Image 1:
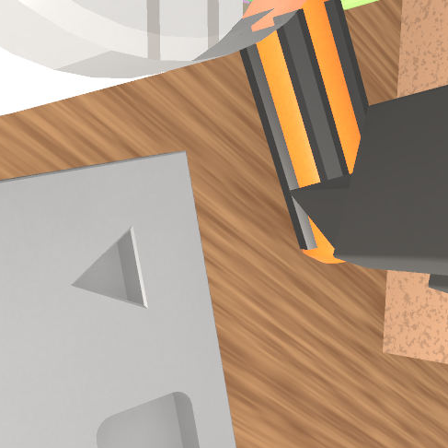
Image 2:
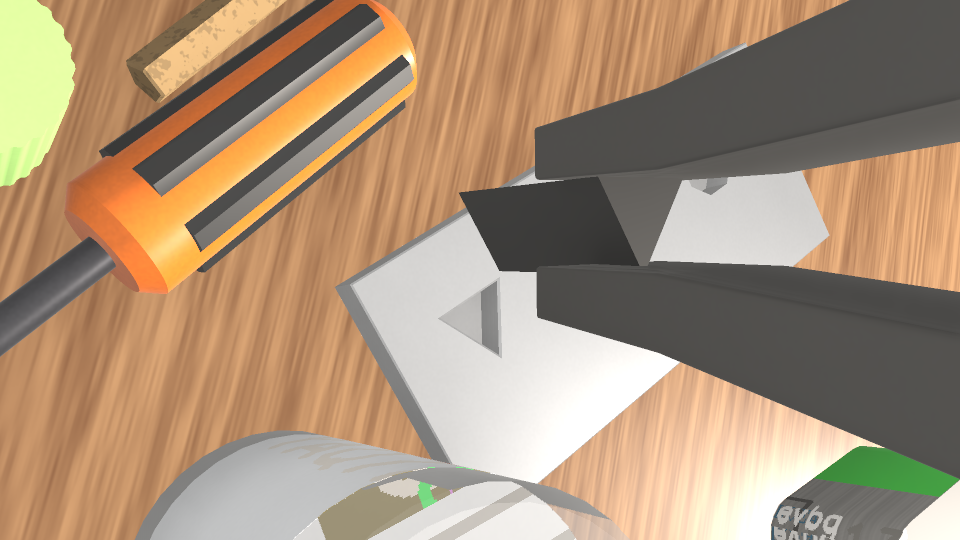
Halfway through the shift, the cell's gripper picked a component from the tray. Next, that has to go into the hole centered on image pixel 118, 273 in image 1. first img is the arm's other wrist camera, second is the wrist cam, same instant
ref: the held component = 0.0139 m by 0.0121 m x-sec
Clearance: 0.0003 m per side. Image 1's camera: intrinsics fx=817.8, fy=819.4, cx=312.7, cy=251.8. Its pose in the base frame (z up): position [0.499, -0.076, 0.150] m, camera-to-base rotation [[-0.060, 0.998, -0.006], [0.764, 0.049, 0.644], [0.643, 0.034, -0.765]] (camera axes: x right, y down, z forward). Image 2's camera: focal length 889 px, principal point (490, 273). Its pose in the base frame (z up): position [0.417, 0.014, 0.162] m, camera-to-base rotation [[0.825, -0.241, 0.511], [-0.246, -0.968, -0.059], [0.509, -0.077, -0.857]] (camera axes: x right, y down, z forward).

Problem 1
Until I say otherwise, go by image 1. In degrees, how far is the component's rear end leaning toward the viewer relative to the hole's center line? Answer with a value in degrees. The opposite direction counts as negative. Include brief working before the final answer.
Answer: If it were straight, the component would be seen about 41° from end-on
It's seen about 35° from end-on
Its rear end leans 41 - 35 = 6° toward the viewer, so its tip points away from the viewer
Answer: 6
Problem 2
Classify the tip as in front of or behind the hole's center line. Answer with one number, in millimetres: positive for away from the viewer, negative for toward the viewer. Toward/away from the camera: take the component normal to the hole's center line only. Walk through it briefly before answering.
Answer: Image 1: tip at (326, 204), hole at (118, 273)
Image 2: tip at (498, 218), hole at (480, 317)
Let g be the gap along the axis, d the offset away from image 1's camera, and s the offset downward in image 1
s ≈ -13.7 mm
In image 1 it looks 32.5 mm out along the axis: 0.45 g + 0.89 d + 0.09 s = 32.5
In image 2 it looks 3.7 mm out along the axis: 0.5 g - 0.2 d + 0.84 s = 3.7
Solving: g = 37.9 mm, d = 18.7 mm
Answer: 18.7
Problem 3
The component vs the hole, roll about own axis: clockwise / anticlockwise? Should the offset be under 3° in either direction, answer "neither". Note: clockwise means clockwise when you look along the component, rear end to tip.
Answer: Clockwise
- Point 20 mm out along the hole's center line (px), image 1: (172, 279)
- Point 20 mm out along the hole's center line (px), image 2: (535, 314)
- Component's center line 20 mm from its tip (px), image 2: (578, 213)
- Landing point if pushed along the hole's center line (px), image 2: (395, 244)
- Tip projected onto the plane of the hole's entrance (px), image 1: (204, 206)
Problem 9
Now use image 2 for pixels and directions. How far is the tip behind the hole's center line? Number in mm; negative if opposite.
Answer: -16.1
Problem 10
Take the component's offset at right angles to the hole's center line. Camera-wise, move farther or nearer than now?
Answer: Farther
